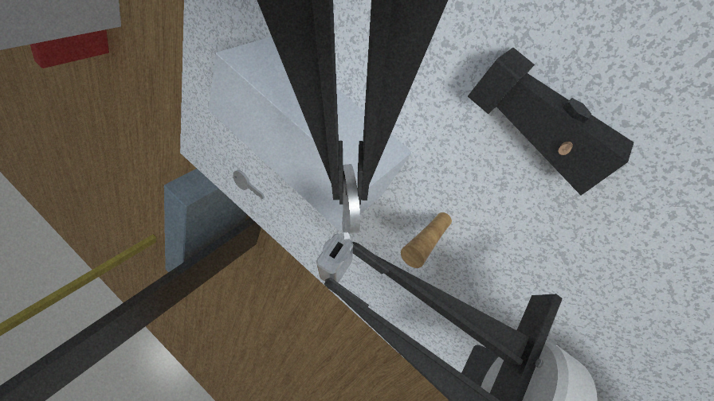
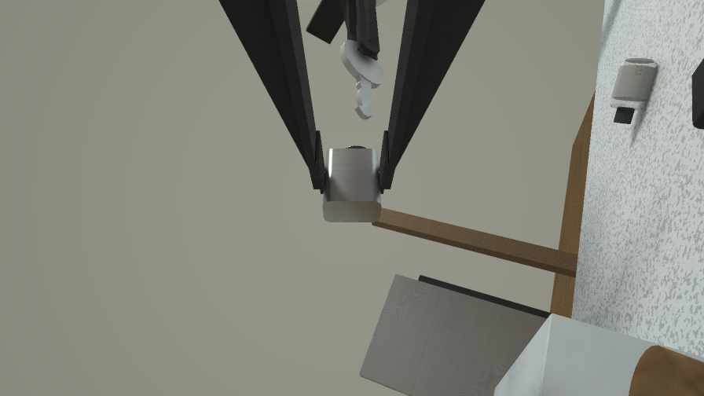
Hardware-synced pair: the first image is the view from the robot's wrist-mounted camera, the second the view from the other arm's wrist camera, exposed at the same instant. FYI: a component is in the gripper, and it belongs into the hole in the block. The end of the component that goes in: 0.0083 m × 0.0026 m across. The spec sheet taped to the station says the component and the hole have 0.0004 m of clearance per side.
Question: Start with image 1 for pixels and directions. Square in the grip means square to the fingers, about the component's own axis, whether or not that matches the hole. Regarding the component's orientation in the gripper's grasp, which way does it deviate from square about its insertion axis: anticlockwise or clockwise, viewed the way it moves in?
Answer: Anticlockwise
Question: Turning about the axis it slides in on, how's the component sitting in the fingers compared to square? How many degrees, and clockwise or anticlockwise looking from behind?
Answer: 9 degrees anticlockwise
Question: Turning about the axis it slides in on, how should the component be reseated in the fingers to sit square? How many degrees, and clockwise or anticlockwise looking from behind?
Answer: 9 degrees clockwise
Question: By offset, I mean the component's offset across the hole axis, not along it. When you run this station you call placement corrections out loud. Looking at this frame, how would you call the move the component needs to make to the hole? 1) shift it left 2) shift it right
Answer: 1
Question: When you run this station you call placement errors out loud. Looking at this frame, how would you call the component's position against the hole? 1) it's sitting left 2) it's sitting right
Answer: 2
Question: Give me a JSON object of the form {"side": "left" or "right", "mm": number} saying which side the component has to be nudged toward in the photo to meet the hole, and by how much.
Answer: {"side": "left", "mm": 4.9}
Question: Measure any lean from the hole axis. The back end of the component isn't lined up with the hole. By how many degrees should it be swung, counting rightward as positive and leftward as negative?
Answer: -2°
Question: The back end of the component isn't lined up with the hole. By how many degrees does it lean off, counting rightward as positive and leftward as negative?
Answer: +2°
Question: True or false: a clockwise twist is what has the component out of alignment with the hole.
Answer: False
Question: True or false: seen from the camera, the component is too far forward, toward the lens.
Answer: False
